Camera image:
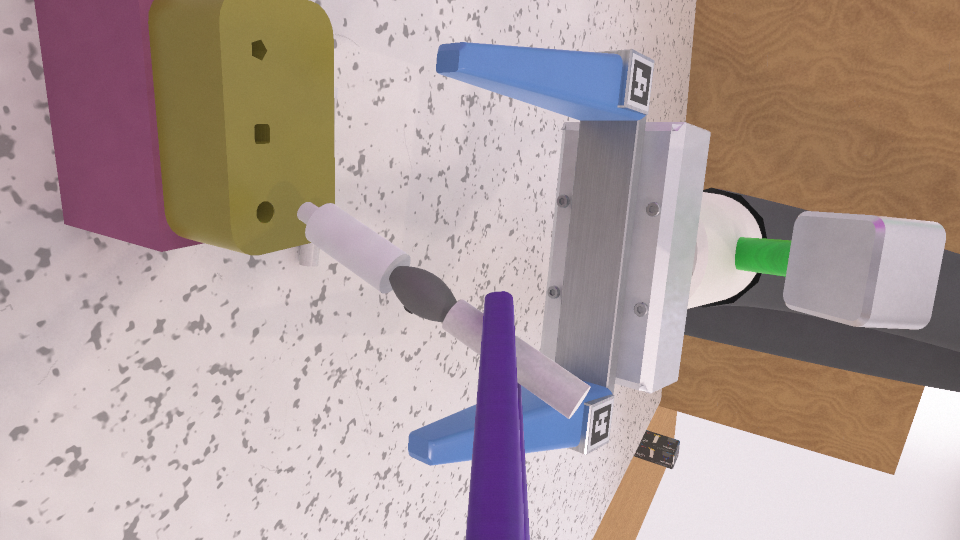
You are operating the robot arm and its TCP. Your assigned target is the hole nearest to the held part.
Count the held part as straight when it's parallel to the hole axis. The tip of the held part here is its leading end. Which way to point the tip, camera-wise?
Away from the camera.

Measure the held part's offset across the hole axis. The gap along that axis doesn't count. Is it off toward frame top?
Yes

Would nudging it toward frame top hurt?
Yes

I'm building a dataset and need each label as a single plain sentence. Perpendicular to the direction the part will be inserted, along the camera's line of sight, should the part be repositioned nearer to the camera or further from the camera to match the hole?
It should be repositioned nearer to the camera.

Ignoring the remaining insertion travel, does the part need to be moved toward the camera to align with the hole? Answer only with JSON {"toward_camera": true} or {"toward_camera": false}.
{"toward_camera": true}

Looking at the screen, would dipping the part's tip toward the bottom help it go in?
Yes

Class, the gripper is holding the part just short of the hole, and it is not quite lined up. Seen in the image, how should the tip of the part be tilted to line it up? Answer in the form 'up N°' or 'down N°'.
down 20°

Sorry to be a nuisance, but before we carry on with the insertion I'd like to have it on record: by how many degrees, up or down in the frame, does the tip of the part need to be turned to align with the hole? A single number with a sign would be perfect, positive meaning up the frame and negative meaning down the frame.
-20°
